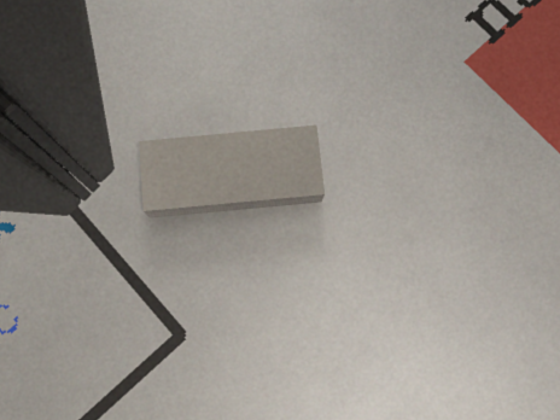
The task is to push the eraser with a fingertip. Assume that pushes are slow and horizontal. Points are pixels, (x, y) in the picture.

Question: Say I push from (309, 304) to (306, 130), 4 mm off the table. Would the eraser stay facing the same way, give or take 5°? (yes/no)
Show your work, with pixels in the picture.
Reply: In the picture, it goes mostly up.
The center of mass is at (231, 172).
The push's line passes right of the center of mass.
Pushing up, right of the center of mass, turns it counterclockwise.
Answer: no
